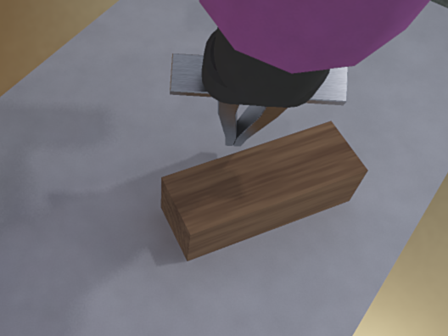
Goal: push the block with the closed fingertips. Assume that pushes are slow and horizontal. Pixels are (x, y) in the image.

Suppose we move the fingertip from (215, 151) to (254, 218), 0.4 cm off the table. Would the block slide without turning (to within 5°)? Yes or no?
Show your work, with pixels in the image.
In the image, it goes mostly down.
The center of mass is at (260, 189). Projected to the push's height, it's at (256, 201).
The push's line passes left of the center of mass.
Pushing down, left of the center of mass, turns it counterclockwise.
Answer: No
